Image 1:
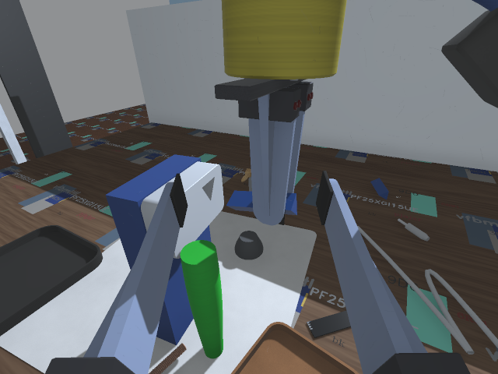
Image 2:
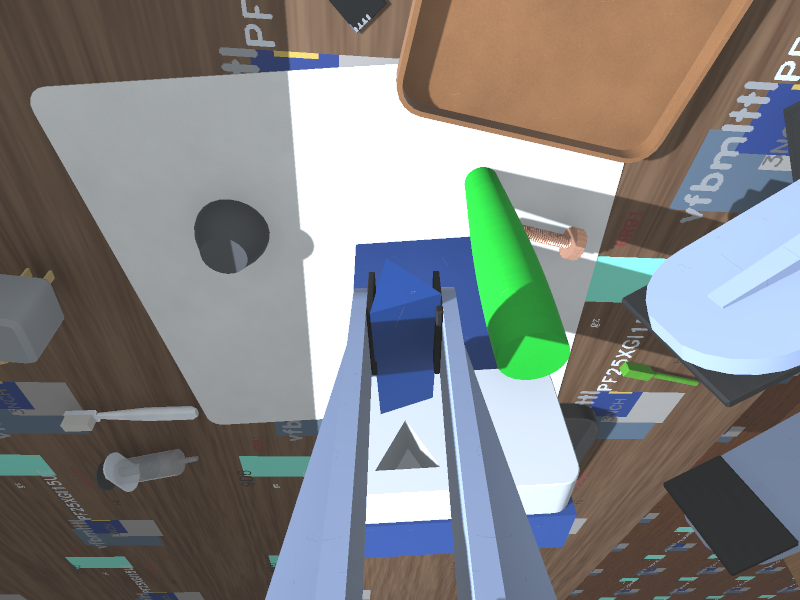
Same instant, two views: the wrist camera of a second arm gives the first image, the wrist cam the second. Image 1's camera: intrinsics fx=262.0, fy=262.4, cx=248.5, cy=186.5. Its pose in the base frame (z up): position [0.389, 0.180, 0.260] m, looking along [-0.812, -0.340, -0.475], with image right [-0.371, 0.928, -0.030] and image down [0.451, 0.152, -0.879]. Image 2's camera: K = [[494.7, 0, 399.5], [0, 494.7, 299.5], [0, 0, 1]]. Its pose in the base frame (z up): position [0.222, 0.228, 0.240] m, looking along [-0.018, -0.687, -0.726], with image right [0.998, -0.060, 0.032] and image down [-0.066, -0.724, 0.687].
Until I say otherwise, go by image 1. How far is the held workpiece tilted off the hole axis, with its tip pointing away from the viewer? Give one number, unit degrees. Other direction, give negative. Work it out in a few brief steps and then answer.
If it were straight, the held workpiece would be seen about 67° from end-on
It's seen about 60° from end-on
Its back end leans 67 - 60 = 7° toward the viewer, so its tip points away from the viewer
=> 7
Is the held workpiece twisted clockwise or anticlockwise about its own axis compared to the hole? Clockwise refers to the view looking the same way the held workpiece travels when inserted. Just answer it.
anticlockwise
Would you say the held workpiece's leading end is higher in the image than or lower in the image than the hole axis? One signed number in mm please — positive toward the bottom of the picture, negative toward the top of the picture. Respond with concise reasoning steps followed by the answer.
Tip at (232, 202), hole at (209, 188)
Gap along the axis ≈ 21.3 mm
Pushed straight in, it lands at (210, 198)
Its miss has a component of 9.2 px toward the bottom of the picture
Scale that way ≈ 1.14 px/mm
Offset = 9.2 / 1.14 = 8.1 mm
=> 8.1
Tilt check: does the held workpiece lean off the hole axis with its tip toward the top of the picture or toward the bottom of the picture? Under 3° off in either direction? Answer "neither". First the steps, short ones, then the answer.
Tip at (232, 202)
50 mm back along its center line: (288, 205)
If it were straight, that would be at (289, 212)
The difference has a component of 6.8 px toward the top of the picture
At about 1.28 px/mm, that's 6.8 / 1.28 = 5.3 mm
Its back end leans asin(5.3 / 50) = 6° that way, so its tip points toward the bottom of the picture
=> down
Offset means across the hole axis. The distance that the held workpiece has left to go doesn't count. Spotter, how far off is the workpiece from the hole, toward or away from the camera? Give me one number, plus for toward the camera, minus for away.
-5.5 mm
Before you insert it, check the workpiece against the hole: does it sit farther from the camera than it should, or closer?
Farther
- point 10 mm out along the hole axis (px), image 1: (219, 190)
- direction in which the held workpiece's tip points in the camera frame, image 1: [-0.90, -0.03, 0.44]
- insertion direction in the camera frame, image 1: [-0.93, -0.15, 0.34]
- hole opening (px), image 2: (406, 451)
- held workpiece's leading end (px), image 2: (401, 392)
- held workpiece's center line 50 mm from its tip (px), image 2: (399, 300)
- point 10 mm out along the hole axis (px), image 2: (405, 436)
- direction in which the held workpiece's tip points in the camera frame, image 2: [0.01, 0.61, 0.79]
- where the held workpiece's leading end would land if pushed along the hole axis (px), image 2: (405, 427)
